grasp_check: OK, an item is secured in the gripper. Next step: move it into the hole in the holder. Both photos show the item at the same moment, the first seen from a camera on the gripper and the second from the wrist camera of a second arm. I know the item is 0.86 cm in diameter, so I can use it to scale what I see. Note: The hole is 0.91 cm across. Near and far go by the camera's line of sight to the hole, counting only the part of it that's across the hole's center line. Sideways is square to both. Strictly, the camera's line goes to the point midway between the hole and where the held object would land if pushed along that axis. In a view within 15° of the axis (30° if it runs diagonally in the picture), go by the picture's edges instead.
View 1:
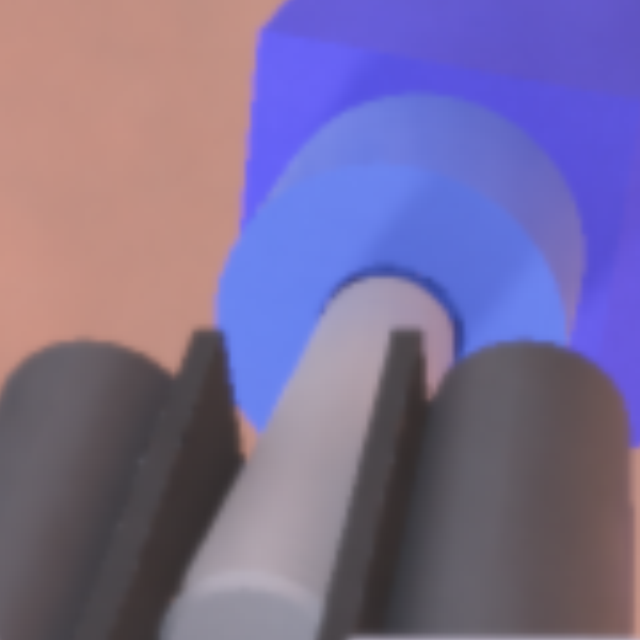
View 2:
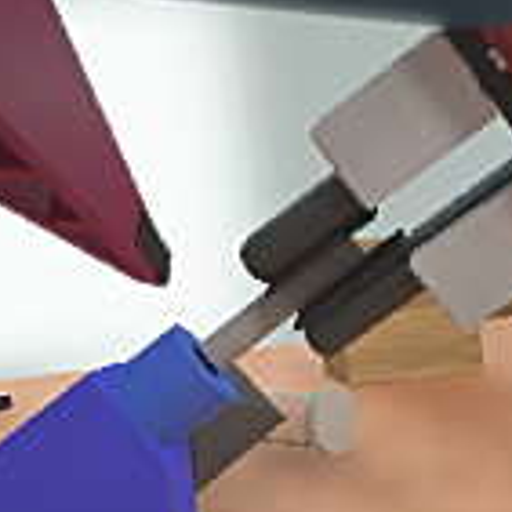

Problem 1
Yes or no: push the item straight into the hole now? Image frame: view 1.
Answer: Yes. It's lined up and straight, so push it straight in.

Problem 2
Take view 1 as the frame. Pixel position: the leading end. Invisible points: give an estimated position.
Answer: (388, 339)

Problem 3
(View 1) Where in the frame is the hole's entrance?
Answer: (391, 336)

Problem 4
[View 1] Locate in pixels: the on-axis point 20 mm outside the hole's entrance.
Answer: (341, 453)

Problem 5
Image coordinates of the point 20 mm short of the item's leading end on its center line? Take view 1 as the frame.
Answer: (337, 457)

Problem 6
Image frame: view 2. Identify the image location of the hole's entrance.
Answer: (205, 361)

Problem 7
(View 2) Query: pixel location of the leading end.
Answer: (209, 357)

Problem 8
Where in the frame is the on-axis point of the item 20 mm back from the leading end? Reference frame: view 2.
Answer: (275, 305)

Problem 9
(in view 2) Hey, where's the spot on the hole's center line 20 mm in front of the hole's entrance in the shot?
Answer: (272, 309)

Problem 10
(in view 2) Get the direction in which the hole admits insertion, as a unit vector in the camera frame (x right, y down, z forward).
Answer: [-0.79, 0.62, 0.00]

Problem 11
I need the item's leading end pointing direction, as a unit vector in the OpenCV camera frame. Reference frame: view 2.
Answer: [-0.79, 0.62, 0.00]

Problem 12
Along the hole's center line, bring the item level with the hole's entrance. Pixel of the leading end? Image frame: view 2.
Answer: (205, 360)

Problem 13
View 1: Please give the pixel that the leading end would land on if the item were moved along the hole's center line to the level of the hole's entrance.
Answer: (390, 333)
